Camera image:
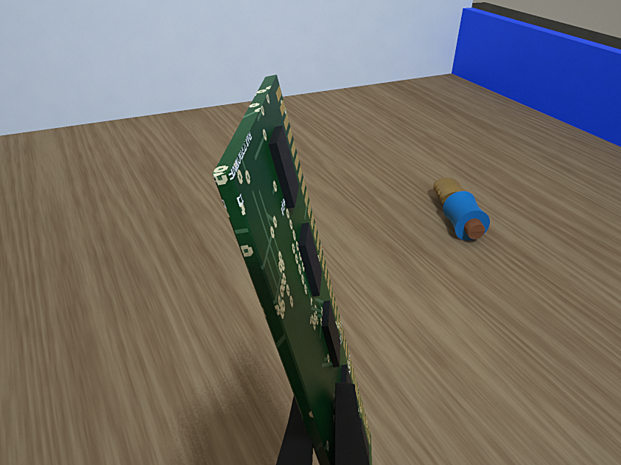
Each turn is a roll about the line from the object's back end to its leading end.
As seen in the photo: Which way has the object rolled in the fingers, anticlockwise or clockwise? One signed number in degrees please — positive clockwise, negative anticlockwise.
-13
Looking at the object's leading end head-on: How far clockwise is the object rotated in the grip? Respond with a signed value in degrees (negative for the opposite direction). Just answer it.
13
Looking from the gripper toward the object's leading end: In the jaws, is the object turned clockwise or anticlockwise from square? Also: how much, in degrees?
Anticlockwise, 13°
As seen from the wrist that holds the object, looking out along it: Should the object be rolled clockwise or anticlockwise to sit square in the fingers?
Clockwise
